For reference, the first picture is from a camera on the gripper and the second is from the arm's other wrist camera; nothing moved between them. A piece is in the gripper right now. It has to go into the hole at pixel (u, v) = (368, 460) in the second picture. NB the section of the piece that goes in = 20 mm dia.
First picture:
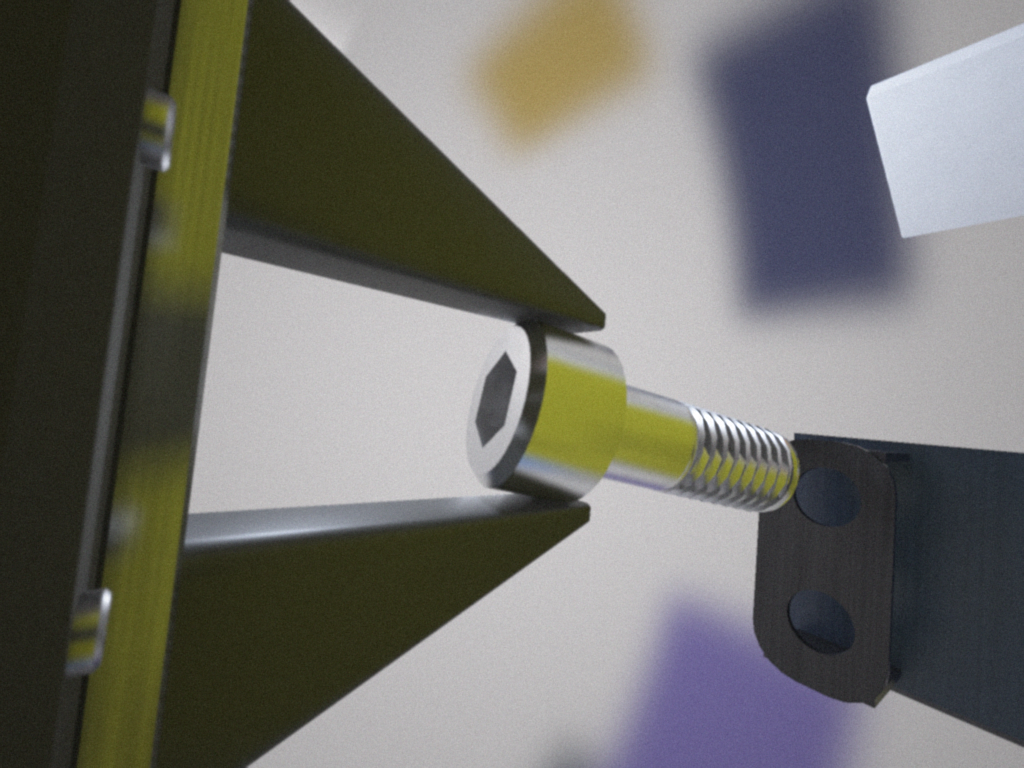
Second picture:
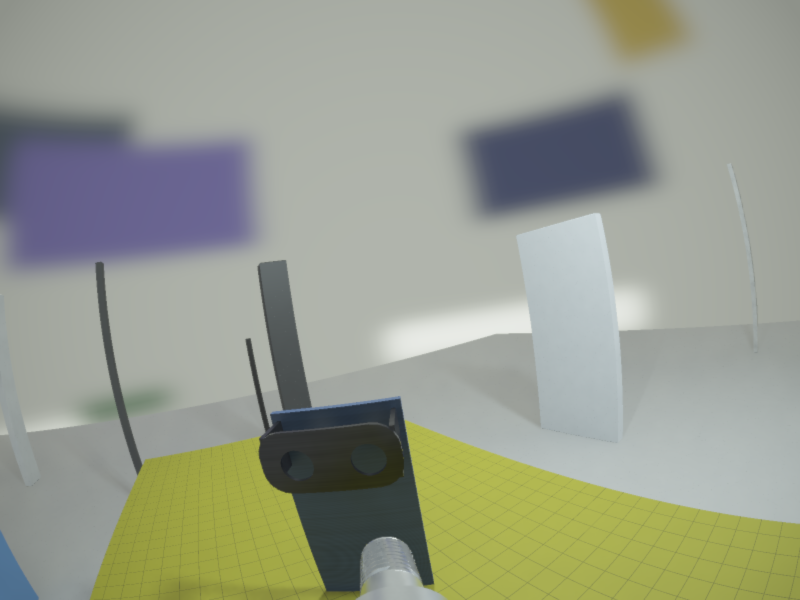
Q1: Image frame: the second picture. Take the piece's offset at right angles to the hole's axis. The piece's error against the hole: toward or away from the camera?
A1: Away
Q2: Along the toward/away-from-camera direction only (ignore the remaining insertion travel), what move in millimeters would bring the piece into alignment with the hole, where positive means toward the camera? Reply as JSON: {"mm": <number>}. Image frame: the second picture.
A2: {"mm": 5.6}
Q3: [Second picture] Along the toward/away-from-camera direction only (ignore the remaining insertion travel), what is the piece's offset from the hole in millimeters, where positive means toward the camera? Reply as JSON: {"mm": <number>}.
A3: {"mm": -5.6}
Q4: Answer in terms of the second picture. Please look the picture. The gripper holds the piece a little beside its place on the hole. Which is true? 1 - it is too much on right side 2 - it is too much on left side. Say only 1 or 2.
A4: 1
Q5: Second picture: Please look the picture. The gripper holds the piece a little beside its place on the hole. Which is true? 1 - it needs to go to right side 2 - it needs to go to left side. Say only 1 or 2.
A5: 2
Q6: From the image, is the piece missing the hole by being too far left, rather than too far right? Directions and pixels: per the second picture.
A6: No
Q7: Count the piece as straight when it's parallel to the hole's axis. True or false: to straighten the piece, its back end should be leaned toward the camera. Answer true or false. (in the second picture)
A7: false
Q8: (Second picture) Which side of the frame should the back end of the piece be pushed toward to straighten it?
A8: Left
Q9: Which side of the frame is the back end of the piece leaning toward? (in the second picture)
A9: Right
